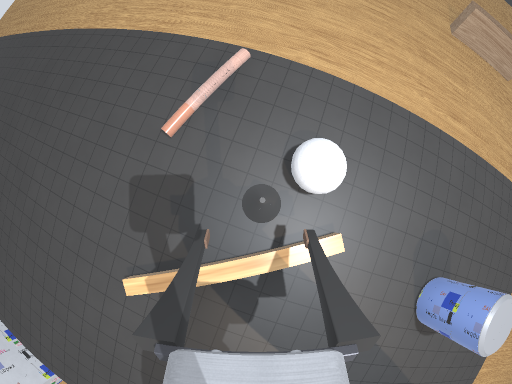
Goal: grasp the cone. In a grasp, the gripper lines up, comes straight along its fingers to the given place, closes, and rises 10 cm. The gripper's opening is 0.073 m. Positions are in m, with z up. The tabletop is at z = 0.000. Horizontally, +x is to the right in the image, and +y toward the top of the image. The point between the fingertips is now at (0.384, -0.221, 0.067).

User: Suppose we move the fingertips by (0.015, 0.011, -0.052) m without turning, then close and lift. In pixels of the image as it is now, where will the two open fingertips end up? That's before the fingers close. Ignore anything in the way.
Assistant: (234, 219) and (307, 219)

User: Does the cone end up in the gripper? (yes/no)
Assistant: no

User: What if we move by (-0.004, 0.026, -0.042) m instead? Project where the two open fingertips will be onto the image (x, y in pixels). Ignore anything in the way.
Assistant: (214, 203) and (290, 203)

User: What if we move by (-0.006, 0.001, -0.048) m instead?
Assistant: (212, 229) and (287, 229)
